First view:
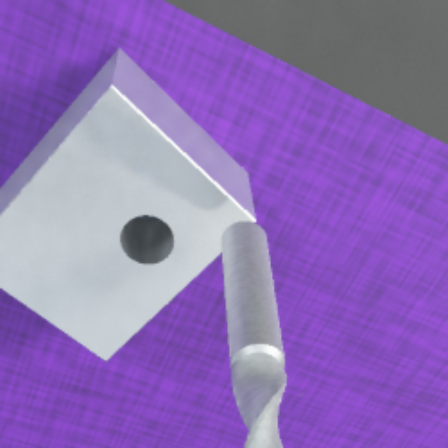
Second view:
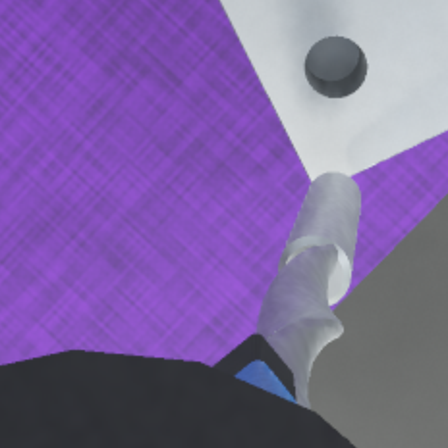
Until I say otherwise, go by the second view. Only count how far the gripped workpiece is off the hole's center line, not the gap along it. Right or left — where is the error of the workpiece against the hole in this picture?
Left

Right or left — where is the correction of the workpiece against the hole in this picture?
Right

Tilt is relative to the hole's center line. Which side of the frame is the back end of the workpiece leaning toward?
Left

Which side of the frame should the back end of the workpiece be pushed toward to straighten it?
Right

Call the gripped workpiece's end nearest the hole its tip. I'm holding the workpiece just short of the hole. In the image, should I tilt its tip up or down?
Up

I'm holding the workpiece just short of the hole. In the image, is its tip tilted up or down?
Down

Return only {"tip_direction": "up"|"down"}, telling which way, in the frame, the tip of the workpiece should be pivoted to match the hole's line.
{"tip_direction": "up"}

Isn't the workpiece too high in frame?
No
